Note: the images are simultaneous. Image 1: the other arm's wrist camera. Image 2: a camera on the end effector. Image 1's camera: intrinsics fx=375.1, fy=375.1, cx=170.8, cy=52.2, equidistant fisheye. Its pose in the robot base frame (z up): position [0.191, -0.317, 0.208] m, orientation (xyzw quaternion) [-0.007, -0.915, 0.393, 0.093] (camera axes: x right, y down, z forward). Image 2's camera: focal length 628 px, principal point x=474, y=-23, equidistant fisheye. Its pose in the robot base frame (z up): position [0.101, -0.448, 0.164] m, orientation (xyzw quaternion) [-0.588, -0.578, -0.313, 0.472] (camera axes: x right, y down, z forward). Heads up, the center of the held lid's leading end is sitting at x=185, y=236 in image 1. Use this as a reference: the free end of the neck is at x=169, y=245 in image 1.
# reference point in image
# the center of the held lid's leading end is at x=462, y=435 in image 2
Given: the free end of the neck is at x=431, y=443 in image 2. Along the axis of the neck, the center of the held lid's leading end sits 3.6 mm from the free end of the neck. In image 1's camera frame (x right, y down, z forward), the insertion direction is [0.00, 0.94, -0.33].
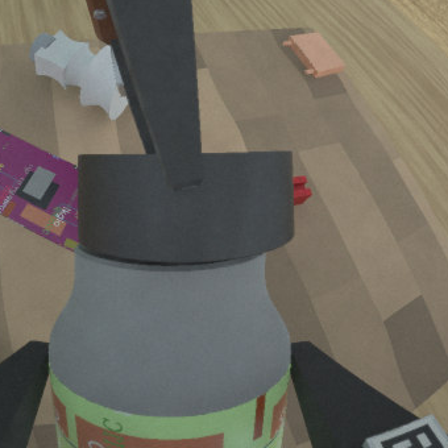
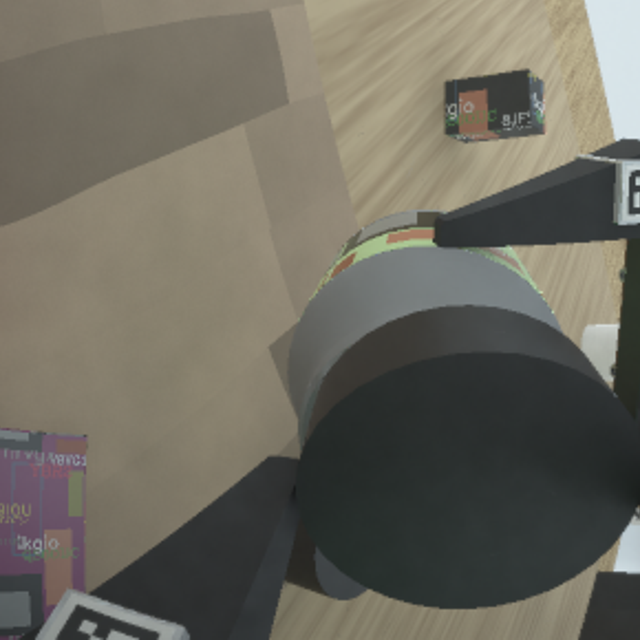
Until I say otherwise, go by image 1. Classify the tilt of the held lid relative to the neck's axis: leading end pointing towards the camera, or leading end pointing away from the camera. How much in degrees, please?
2 degrees away
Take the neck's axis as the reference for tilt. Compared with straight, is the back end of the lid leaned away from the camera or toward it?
Toward the camera
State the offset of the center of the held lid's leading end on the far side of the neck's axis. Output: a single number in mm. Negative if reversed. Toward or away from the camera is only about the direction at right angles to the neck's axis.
-5.6
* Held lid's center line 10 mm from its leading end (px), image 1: x=185, y=201
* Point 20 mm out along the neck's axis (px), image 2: x=434, y=498
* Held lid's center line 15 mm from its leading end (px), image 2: x=470, y=476
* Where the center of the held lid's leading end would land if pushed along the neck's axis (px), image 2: x=461, y=426
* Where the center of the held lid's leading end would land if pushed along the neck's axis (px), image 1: x=185, y=249
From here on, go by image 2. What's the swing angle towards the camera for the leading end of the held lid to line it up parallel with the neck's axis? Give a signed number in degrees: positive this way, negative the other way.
-1
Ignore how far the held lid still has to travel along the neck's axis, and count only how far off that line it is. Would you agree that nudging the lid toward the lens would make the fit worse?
Yes
